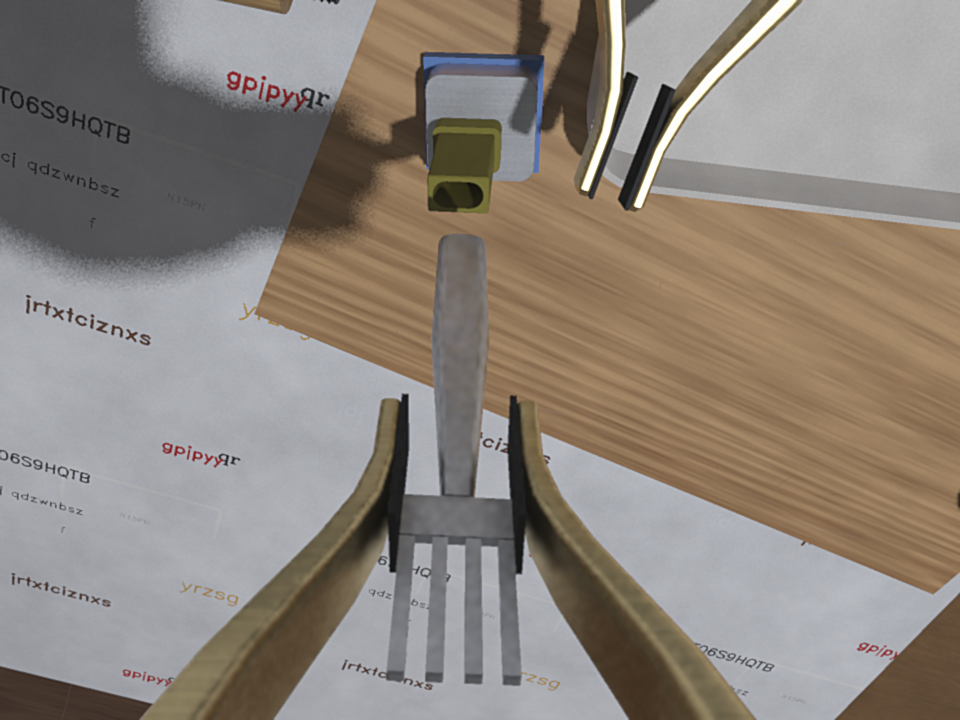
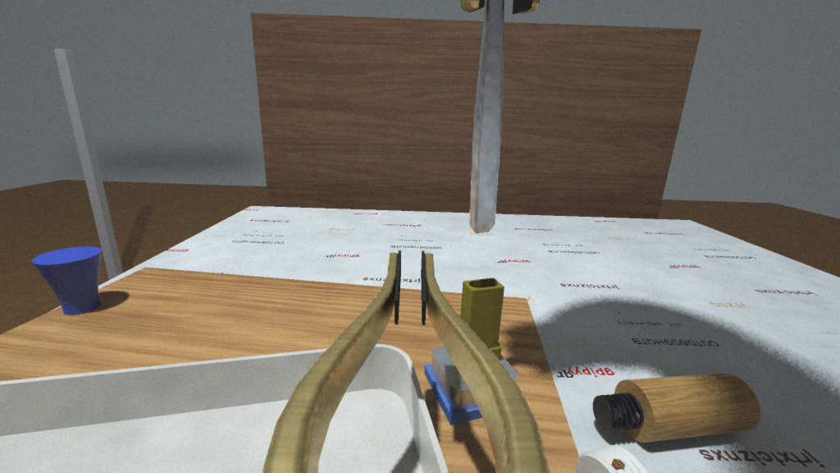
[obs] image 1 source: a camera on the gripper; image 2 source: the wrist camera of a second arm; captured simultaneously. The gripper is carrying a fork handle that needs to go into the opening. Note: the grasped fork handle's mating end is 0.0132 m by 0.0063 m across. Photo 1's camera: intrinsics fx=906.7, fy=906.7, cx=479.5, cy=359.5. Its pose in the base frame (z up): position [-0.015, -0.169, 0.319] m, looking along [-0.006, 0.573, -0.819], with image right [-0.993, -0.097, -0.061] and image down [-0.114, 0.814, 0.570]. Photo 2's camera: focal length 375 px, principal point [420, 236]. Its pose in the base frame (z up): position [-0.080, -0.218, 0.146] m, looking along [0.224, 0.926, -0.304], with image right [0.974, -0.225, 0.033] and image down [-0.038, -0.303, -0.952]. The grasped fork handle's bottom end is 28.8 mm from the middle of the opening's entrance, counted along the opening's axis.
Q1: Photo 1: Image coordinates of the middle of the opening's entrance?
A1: [458, 195]
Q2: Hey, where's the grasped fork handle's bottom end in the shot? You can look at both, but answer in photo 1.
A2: [462, 240]
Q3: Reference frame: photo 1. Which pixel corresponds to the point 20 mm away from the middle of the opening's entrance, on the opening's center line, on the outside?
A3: [452, 224]
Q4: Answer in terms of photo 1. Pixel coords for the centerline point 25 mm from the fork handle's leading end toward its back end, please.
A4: [461, 278]
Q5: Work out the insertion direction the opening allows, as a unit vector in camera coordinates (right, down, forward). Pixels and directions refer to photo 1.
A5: [0.06, -0.57, 0.82]
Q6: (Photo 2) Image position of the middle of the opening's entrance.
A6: [483, 283]
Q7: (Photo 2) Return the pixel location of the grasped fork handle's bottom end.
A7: [481, 231]
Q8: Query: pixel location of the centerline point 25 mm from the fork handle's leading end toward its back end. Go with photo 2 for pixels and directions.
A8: [484, 182]
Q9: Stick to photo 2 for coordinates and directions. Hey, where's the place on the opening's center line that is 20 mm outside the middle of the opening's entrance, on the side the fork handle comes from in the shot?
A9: [486, 247]
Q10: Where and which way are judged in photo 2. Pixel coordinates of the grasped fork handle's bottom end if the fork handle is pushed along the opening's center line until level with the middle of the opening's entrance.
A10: [477, 284]
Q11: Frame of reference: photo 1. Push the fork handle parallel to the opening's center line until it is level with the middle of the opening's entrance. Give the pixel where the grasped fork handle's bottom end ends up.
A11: [469, 196]
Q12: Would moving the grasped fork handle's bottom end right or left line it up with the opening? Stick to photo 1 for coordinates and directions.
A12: left
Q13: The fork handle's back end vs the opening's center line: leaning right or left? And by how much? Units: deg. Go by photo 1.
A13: 3 deg right
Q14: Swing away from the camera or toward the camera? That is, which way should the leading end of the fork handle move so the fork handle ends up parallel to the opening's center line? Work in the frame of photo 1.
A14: toward
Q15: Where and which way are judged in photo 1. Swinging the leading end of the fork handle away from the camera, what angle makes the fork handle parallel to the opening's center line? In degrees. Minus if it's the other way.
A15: -5
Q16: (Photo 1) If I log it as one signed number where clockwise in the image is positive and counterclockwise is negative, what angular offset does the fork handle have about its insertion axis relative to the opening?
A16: 3°
